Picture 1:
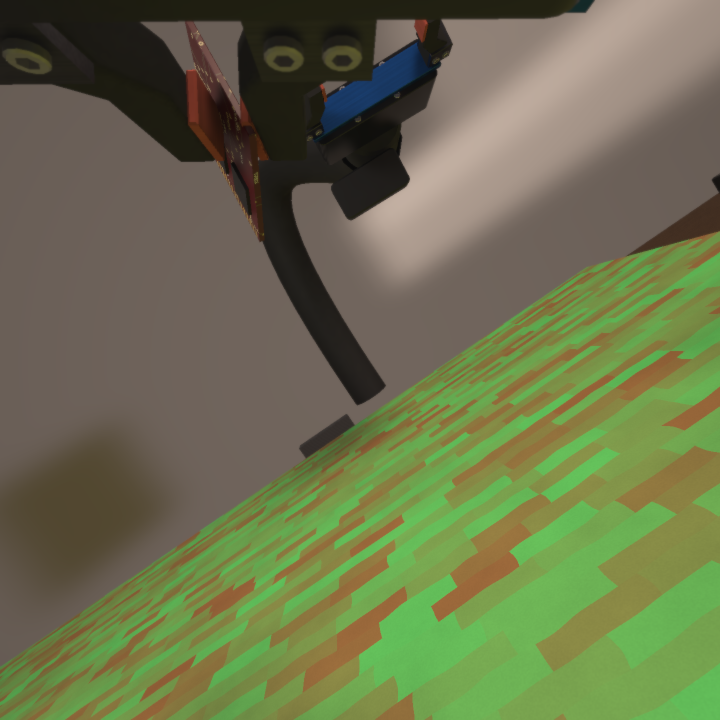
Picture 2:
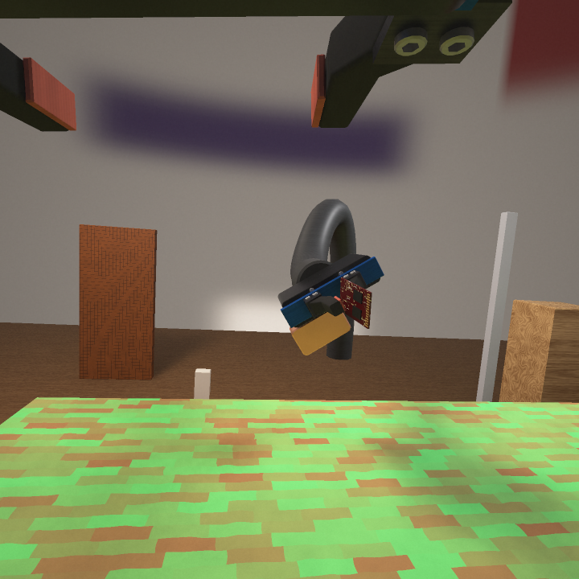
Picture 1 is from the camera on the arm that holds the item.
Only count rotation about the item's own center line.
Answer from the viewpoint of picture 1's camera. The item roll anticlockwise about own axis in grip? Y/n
yes
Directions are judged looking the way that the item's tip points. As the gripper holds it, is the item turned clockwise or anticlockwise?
anticlockwise
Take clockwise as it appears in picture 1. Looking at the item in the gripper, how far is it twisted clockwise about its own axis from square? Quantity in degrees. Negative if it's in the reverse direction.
-28
